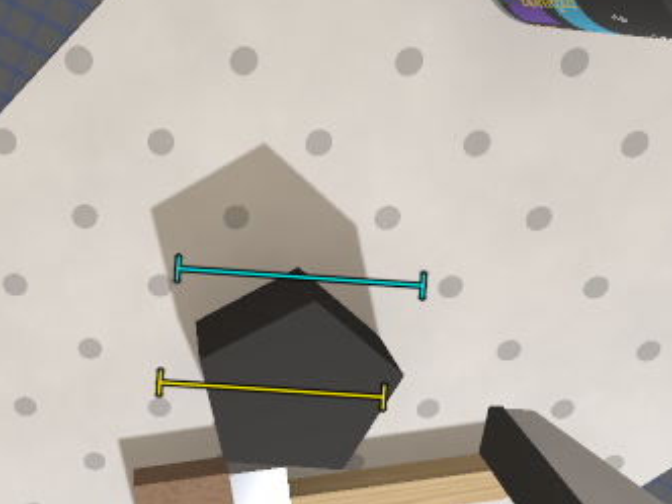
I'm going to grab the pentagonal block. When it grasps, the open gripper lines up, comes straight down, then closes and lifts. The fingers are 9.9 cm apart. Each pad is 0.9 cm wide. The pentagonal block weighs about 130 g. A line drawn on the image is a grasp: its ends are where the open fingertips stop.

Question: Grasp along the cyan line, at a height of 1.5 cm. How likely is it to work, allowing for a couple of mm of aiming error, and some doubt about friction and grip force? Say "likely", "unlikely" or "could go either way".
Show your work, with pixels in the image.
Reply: Open fingertips: (177, 268) and (423, 285)
Way in: clear.
The fingers overlap it by 1.7 cm from their tips.
They meet a corner or a slope.
That's too steep for friction to hold.
Answer: unlikely
